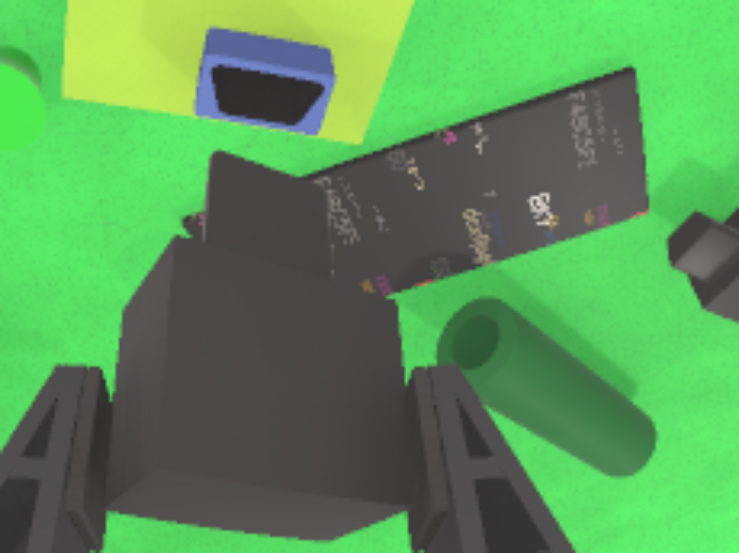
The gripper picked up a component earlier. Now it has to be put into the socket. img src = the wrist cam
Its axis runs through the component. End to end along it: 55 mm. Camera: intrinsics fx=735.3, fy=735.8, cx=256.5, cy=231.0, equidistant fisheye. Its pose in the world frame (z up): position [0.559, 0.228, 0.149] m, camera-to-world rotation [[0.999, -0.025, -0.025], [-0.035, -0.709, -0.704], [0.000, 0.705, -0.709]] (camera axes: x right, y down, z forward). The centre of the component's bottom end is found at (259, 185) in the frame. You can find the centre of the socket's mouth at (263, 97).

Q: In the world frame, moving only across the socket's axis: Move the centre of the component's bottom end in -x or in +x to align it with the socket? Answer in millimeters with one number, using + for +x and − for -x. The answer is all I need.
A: +0.9
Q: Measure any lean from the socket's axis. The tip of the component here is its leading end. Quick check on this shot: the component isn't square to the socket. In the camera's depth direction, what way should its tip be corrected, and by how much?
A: Away from the camera, 8°
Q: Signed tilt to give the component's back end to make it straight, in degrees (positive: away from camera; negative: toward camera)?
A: -8°
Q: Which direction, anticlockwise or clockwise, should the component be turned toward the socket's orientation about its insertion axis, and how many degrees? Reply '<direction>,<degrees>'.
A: anticlockwise,15
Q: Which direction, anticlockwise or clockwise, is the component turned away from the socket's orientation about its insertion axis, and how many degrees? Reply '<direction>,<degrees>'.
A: clockwise,15
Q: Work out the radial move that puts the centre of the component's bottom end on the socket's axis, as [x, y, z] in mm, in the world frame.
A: [0.9, -2.2, 0.0]
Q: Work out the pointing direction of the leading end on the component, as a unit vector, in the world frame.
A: [0.01, 0.14, -0.99]
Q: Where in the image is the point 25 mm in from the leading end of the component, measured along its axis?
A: (258, 314)
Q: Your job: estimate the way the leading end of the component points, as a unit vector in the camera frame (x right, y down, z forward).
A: [0.01, -0.80, 0.60]
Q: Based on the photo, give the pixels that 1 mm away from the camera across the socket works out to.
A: 4.1
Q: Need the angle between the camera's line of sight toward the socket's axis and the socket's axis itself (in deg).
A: 34
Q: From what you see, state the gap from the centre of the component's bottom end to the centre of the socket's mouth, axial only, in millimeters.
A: 29.5
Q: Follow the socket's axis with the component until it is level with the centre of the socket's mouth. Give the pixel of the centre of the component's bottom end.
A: (259, 88)
